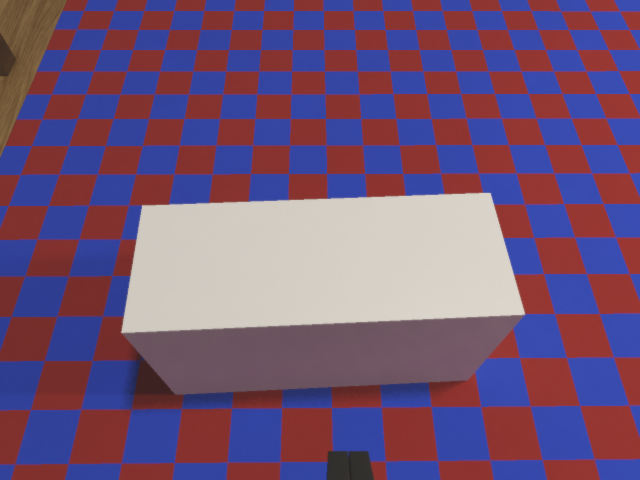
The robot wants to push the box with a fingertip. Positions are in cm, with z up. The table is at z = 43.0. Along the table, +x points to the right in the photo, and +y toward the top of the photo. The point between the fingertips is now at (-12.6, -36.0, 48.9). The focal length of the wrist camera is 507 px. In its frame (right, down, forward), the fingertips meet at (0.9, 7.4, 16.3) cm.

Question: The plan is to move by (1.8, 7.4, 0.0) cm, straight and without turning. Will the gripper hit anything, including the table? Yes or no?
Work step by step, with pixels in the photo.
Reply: Path of the gripper's tip: (347, 469) to (386, 266)
Height above the table: 5.9 cm to 5.9 cm
After 4.0 cm, a finger hits the box at (354, 334).
Answer: Yes
